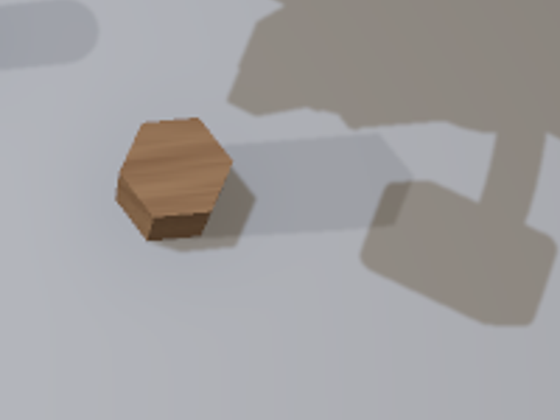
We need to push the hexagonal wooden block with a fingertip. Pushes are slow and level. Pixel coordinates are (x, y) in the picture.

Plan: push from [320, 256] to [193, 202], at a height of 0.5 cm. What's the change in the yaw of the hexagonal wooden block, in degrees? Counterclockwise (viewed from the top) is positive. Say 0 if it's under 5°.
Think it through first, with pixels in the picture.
In the picture, it goes mostly left.
The center of mass is at [172, 181]. Projected to the push's height, it's at [169, 190].
The push's line passes through the center of mass.
Pushing left, through the center of mass, slides it with almost no turn.
Answer: 0
